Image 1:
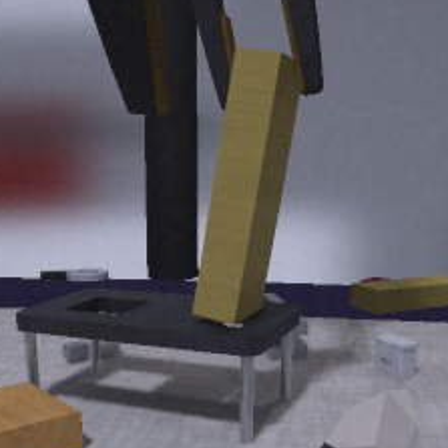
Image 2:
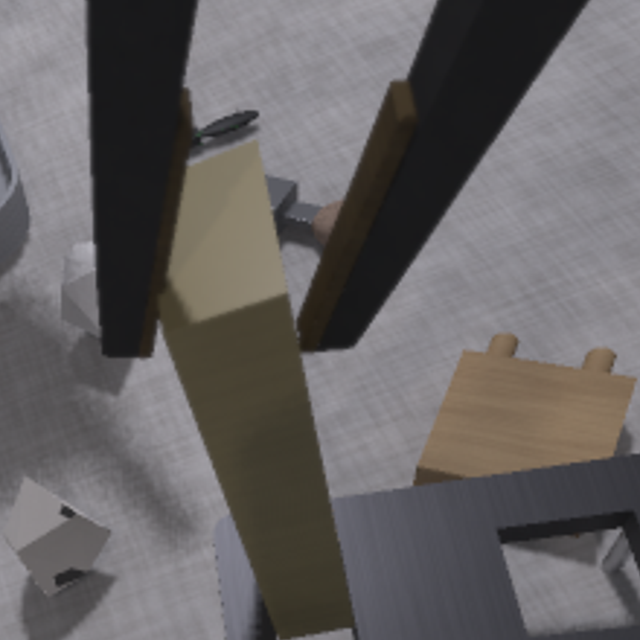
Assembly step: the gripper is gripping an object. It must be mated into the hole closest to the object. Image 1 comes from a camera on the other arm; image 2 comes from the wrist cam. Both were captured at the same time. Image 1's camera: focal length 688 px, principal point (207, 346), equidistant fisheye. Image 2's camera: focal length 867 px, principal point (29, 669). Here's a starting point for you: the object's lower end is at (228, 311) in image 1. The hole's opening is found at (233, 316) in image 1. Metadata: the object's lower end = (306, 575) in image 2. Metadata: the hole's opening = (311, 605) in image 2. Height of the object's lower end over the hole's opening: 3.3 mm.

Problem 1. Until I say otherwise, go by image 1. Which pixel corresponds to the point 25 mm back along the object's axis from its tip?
(239, 248)
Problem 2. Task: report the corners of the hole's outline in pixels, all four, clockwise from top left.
(196, 323), (226, 306), (266, 310), (240, 327)
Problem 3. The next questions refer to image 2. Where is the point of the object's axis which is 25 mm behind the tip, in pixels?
(290, 517)
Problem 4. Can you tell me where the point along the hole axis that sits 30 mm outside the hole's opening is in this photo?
(318, 532)
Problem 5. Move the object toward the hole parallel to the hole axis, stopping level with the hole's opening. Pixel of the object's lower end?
(306, 582)
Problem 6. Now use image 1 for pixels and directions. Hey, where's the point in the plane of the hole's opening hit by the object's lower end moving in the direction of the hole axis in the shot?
(228, 319)
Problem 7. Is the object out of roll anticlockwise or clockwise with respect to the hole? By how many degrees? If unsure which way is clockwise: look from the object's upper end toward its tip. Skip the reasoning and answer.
0°
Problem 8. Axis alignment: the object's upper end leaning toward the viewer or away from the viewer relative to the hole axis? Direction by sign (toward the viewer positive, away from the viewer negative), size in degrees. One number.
3
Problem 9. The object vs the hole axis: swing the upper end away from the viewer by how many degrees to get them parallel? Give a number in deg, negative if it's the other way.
3
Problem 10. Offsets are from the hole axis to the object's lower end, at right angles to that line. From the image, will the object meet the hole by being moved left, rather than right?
No
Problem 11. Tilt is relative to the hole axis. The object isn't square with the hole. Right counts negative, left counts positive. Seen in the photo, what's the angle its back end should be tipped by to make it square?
9°
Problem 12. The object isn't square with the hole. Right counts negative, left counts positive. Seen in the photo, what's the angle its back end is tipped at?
-9°
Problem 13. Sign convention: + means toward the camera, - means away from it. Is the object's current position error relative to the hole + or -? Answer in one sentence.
The error is +.
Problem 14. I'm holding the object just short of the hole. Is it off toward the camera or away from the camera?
It's off toward the camera.
